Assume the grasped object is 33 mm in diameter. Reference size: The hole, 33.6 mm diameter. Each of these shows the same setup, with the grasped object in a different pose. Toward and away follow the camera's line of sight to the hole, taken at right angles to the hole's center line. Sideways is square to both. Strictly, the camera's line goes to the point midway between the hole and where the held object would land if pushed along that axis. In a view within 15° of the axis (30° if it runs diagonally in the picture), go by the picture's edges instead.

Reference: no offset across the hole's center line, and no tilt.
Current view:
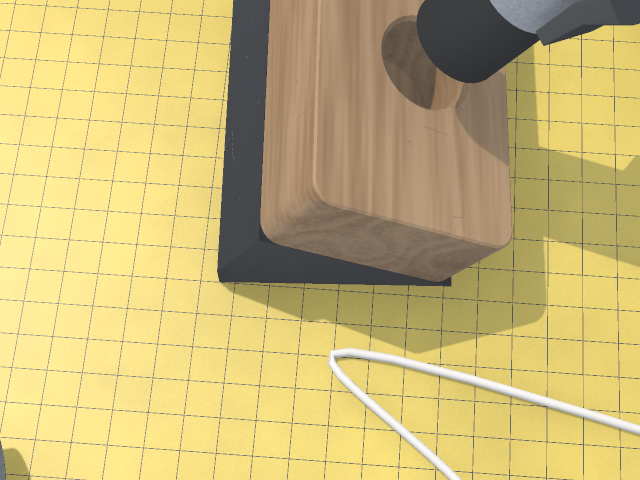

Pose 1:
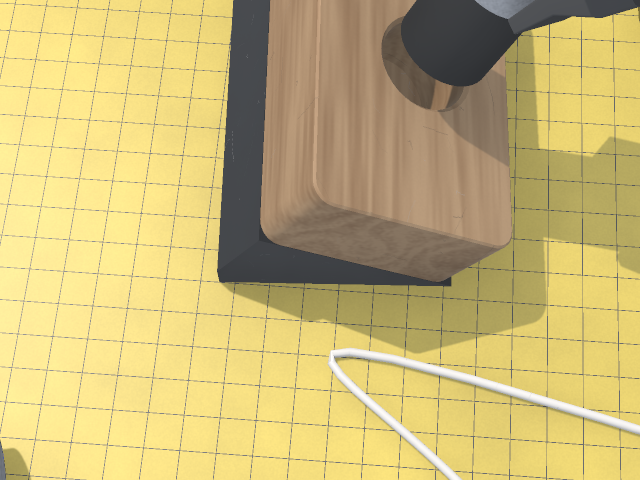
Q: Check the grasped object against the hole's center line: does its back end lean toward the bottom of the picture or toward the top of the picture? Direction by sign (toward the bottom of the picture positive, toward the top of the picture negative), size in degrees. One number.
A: -9

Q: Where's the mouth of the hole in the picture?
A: [426, 63]

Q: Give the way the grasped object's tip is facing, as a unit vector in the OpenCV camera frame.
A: [-0.42, 0.49, 0.77]

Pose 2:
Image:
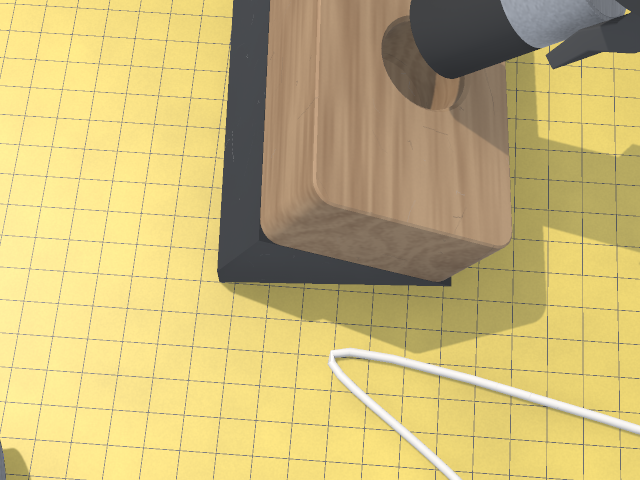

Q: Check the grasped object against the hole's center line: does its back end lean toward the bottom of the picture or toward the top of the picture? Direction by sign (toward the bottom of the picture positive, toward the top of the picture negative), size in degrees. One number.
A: +15

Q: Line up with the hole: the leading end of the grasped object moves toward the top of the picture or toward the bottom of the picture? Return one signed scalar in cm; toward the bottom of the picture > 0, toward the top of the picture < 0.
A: +0.5

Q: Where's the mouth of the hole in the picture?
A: [426, 63]

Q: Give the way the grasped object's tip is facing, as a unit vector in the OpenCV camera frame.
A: [-0.73, 0.20, 0.66]

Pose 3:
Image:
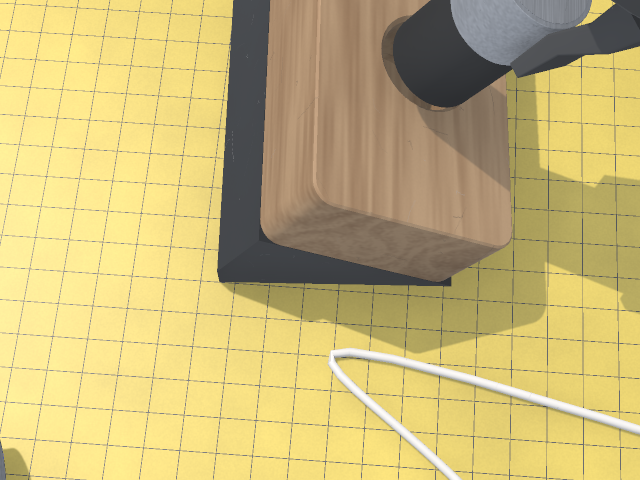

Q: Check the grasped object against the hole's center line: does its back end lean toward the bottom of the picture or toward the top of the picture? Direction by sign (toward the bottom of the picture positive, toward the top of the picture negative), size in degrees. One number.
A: +1

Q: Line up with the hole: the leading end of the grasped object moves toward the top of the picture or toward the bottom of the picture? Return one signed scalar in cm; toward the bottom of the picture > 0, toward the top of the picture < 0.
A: -0.1

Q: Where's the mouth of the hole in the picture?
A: [426, 63]

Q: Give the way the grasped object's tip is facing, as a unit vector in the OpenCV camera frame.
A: [-0.46, 0.28, 0.84]

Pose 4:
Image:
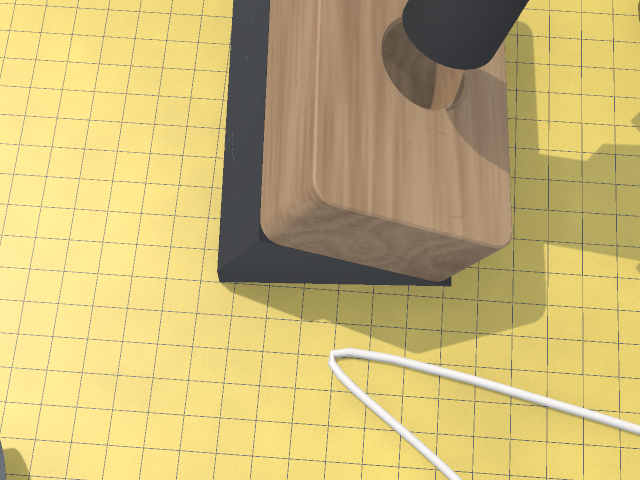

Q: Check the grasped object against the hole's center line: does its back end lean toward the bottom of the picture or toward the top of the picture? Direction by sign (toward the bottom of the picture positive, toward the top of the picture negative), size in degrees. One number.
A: -16

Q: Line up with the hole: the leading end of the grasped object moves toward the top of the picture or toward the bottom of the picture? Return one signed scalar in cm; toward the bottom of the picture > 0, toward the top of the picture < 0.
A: +0.4

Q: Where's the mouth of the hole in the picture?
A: [426, 63]

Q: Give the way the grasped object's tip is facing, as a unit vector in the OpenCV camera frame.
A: [-0.31, 0.54, 0.78]

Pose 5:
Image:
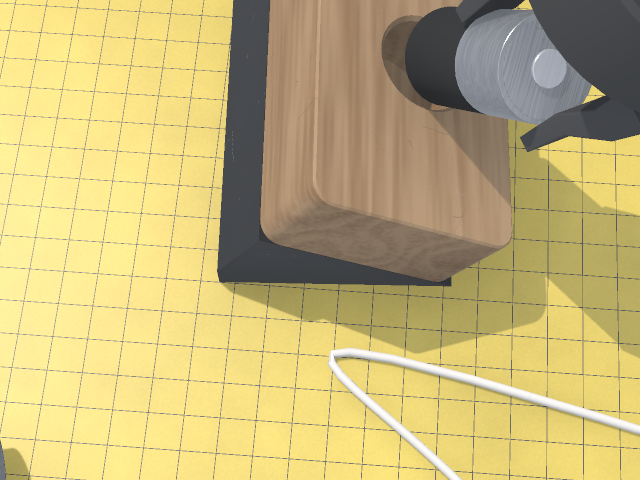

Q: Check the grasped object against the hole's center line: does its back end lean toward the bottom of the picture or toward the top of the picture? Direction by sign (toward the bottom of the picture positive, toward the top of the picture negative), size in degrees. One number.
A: +20

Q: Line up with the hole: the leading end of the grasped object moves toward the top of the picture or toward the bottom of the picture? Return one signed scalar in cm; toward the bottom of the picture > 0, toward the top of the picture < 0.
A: -0.3

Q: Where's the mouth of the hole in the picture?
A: [426, 63]

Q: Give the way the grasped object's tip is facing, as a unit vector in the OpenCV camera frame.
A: [-0.38, -0.19, 0.91]
